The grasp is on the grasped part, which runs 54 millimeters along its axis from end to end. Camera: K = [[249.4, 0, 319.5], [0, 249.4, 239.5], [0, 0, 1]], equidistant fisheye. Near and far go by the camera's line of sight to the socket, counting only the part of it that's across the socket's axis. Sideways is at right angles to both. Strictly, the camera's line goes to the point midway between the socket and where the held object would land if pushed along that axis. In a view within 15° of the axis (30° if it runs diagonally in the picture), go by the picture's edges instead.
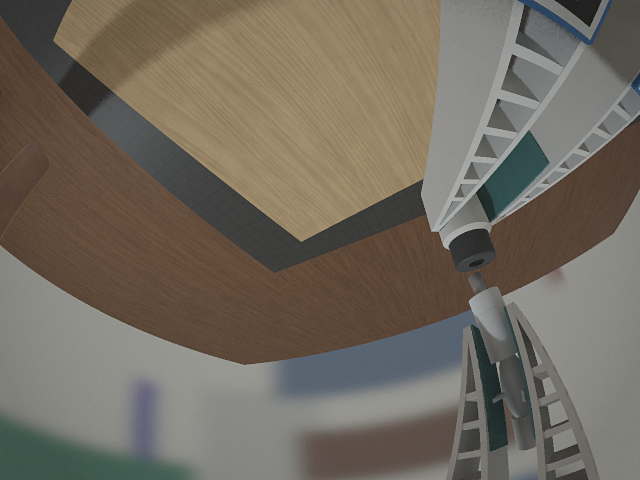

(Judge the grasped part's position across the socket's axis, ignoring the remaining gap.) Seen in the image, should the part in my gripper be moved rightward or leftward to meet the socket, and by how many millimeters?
Rightward, 1.7 mm
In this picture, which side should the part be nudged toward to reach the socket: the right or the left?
It should be nudged toward the right.
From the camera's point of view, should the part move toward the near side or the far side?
Toward the near side.
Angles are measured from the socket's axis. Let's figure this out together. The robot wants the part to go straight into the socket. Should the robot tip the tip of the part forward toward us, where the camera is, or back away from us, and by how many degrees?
Forward toward us, 2 degrees.
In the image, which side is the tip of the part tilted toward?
Left
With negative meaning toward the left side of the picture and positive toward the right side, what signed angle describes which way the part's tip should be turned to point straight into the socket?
+8°
